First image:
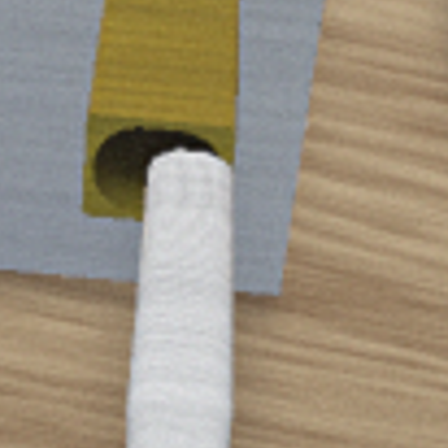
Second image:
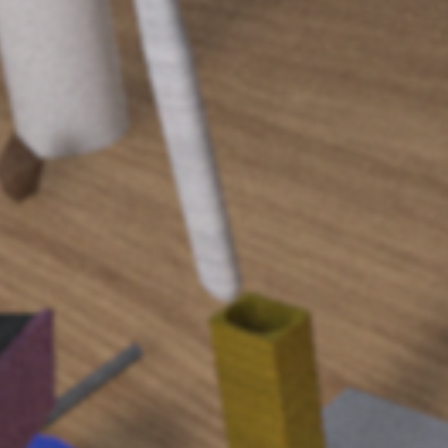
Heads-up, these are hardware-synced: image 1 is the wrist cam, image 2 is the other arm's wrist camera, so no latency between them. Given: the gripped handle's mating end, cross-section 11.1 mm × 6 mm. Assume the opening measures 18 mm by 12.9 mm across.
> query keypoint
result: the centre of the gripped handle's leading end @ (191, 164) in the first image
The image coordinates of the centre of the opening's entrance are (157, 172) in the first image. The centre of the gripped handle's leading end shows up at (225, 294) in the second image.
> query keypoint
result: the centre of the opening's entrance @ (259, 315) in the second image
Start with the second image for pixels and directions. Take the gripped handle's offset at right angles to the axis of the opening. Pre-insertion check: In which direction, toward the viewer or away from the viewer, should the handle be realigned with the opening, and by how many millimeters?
Away from the viewer, 1.1 mm

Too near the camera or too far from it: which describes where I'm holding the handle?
Too near the camera.

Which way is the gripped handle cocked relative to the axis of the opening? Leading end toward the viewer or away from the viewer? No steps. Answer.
Away

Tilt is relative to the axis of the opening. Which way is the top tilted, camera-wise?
Toward the camera.

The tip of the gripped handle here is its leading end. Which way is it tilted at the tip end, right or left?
right

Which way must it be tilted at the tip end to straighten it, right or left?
left
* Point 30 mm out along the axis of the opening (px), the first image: (147, 294)
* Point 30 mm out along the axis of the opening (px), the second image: (243, 201)
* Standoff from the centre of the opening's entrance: 7.7 mm
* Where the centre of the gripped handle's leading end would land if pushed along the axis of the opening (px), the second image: (229, 322)
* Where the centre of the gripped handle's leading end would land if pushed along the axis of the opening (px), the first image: (192, 136)

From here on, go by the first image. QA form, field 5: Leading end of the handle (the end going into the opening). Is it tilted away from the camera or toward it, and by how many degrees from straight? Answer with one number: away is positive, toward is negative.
5.3°

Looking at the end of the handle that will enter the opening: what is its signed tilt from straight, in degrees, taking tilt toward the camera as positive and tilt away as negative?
-5.3°
